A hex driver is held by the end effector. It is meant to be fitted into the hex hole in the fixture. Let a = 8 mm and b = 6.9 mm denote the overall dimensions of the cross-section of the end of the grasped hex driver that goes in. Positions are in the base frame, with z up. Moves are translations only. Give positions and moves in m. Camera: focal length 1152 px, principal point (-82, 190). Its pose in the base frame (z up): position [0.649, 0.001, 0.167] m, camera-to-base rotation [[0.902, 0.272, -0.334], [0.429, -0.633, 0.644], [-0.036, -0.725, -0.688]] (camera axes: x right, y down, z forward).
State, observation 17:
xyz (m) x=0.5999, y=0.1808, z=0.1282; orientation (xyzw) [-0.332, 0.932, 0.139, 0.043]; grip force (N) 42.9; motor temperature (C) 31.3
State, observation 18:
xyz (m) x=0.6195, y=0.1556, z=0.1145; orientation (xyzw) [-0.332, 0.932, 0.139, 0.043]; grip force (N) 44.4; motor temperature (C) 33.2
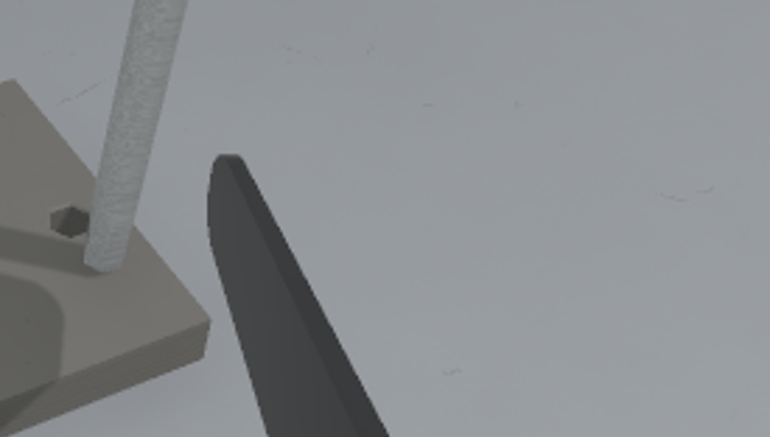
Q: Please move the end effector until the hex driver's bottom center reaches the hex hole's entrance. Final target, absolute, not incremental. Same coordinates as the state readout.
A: x=0.6105, y=0.1640, z=0.1136

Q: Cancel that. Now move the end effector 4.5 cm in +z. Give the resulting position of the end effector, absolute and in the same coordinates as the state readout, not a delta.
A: x=0.6195, y=0.1556, z=0.1595

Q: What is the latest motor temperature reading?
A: 33.2 C
